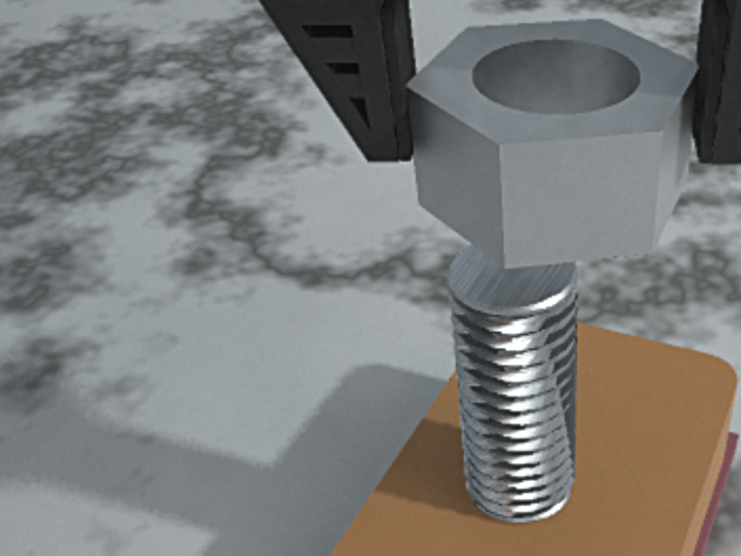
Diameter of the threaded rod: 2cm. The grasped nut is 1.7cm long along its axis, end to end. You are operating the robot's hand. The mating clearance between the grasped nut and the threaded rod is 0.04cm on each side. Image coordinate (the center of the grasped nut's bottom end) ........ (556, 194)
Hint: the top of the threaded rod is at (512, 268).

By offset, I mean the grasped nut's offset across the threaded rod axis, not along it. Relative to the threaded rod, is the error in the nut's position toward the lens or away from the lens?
Toward the lens
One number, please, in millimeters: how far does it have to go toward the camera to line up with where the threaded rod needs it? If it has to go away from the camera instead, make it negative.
-2.0 mm
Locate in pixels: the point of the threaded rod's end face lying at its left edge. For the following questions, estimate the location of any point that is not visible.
(451, 269)
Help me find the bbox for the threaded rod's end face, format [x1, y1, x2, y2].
[451, 234, 573, 307]
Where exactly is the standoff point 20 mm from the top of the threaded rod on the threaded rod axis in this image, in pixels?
(508, 146)
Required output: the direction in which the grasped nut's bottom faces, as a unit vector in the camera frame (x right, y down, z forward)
[-0.02, 0.73, 0.69]
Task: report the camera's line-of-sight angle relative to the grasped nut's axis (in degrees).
58
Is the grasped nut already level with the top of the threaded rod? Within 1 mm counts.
no
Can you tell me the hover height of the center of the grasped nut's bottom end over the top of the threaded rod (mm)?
13.9
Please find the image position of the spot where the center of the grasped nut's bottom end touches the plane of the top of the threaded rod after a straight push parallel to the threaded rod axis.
(555, 276)
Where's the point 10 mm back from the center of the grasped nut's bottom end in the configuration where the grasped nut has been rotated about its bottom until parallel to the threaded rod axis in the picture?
(556, 126)
